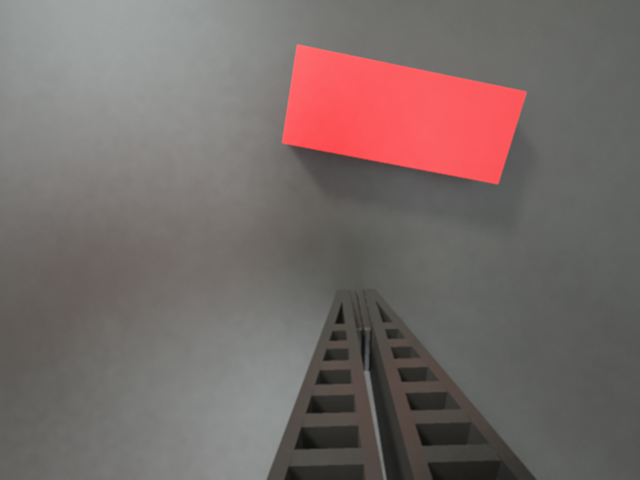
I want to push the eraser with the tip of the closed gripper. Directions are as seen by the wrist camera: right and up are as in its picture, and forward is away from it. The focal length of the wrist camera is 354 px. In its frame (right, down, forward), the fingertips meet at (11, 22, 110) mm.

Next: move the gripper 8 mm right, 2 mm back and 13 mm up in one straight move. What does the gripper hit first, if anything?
Nothing
